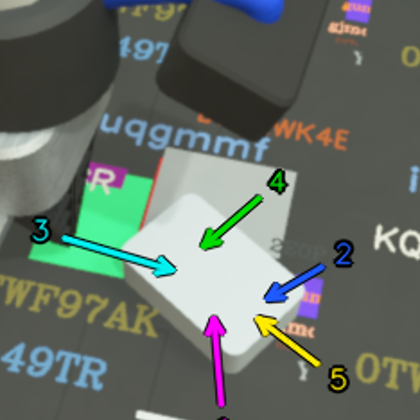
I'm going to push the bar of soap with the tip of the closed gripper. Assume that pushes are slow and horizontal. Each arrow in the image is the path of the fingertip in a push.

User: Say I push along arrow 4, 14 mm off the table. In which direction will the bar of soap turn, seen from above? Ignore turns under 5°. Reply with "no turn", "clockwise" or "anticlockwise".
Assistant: anticlockwise
